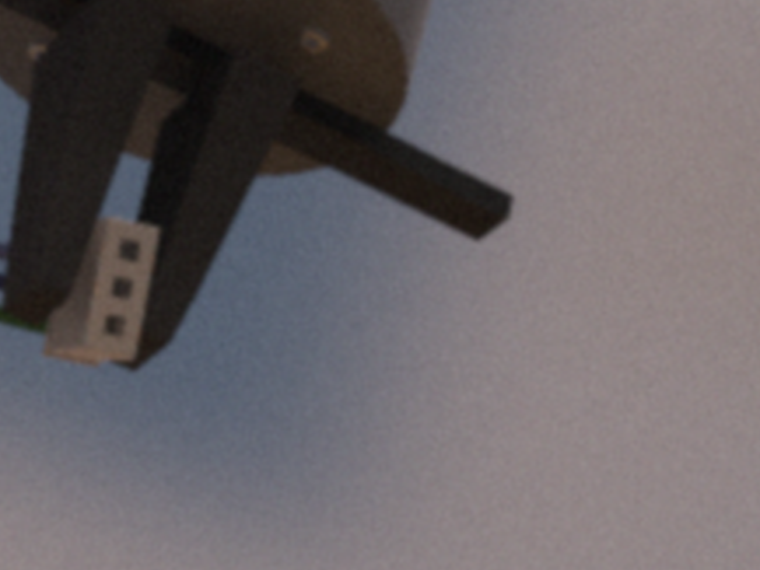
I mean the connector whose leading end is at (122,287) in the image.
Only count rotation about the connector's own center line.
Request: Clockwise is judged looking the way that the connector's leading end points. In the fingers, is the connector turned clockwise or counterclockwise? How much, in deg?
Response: 12° clockwise
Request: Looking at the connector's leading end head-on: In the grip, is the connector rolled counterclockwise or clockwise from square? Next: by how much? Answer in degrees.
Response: 12° counterclockwise
